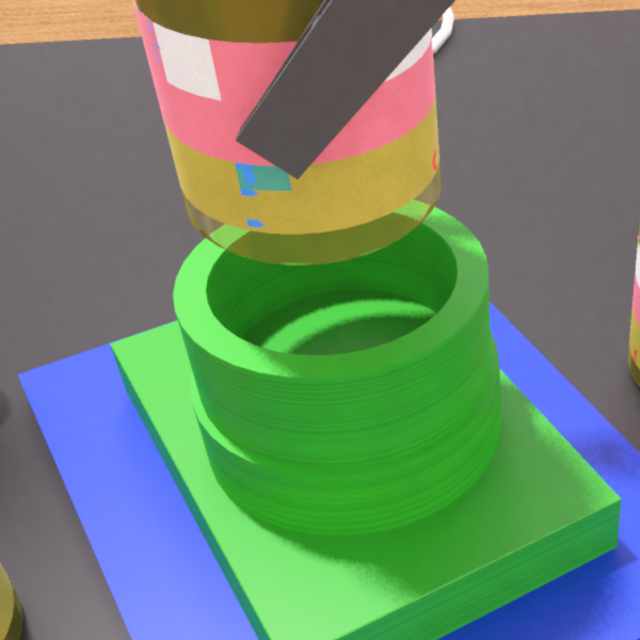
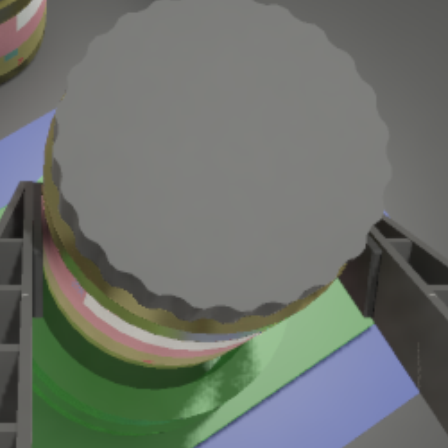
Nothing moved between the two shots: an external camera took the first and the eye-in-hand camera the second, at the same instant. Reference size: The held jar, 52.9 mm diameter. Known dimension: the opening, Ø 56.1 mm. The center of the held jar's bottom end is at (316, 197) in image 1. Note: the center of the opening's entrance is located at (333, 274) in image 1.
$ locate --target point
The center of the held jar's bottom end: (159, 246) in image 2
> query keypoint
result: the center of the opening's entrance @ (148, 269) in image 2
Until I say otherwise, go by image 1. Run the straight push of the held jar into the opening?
Yes. It's lined up and straight, so push it straight in.
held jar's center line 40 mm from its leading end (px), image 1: (287, 12)
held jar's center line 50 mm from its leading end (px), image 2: (198, 180)
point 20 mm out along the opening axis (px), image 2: (159, 251)
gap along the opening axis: 20.2 mm
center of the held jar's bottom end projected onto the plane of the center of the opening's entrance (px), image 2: (147, 265)
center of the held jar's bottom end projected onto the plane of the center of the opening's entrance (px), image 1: (328, 274)
